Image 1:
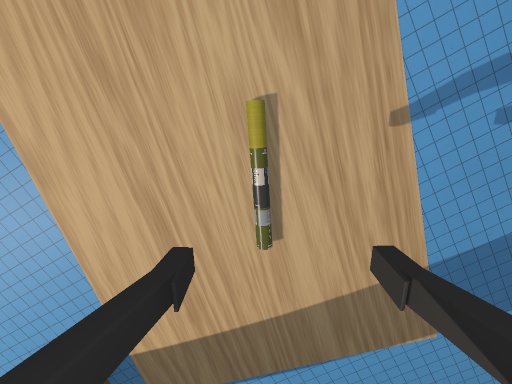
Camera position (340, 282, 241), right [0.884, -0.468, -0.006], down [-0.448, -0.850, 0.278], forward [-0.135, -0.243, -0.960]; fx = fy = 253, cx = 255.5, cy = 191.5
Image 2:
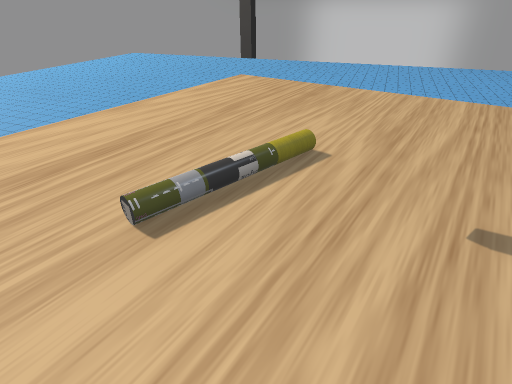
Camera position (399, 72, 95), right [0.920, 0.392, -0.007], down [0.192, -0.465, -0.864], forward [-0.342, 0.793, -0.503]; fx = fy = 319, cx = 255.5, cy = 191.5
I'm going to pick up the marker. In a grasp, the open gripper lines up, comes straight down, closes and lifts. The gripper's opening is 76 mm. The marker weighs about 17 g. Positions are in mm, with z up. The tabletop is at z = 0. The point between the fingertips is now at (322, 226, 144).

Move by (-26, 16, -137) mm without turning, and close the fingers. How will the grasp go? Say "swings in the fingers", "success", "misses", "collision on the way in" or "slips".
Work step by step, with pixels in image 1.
Open fingertips: (196, 180) and (276, 179)
Their height above the table: 7 mm
Way in: clear.
The fingers overlap it by 9 mm from their tips.
Width at the pads: 15 mm
Once gripped, the pads press on it head-on.
Weight: about 17 g
Center of mass: (260, 178), 1 mm horizontally from the middle of where it's gripped
The pads can hold that.
Answer: success
